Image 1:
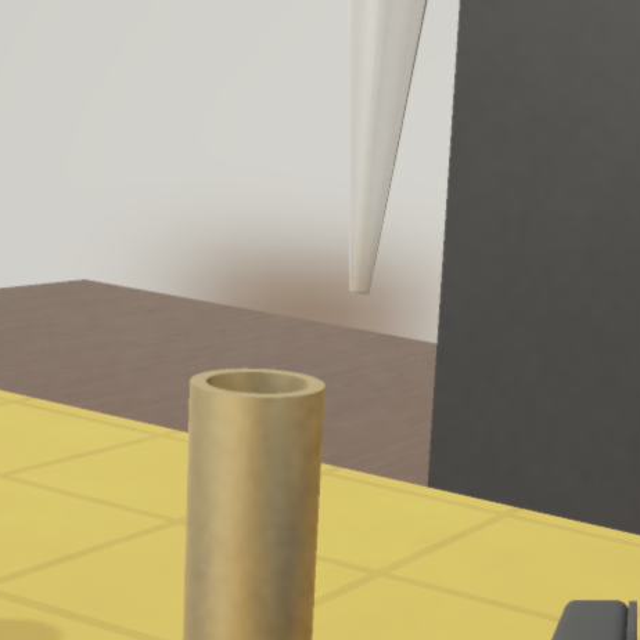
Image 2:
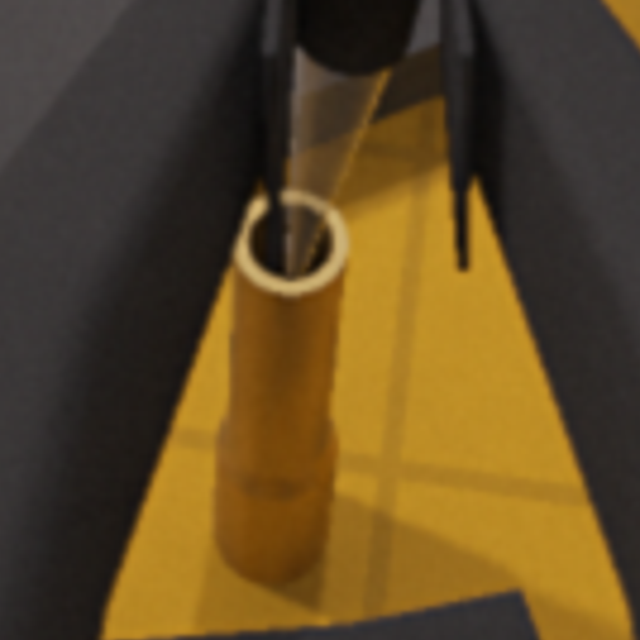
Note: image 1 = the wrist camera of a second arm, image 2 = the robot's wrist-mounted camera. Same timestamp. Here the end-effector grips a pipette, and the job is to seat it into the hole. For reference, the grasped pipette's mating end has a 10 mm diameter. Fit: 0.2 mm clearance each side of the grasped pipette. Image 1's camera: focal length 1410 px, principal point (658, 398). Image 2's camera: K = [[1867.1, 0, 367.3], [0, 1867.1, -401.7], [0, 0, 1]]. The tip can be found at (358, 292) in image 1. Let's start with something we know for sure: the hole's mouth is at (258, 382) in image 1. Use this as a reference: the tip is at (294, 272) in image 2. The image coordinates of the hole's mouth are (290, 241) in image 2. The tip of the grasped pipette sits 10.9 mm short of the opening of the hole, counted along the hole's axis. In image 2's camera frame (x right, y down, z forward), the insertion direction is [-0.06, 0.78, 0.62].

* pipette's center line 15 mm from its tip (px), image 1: (373, 142)
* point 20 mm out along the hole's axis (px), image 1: (266, 190)
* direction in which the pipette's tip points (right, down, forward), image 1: [-0.13, 0.98, 0.13]
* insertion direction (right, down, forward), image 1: [-0.10, 0.97, 0.21]
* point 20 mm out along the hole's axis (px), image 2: (297, 139)
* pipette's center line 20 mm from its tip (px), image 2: (318, 166)
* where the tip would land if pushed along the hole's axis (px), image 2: (290, 325)
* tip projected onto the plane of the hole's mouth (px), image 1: (353, 397)

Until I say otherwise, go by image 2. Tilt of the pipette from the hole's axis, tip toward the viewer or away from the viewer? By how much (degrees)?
0 degrees

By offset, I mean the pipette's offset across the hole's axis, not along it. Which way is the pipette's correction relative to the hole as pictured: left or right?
Left

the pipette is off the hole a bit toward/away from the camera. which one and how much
toward, 10.8 mm

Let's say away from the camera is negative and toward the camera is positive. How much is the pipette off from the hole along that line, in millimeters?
+10.8 mm
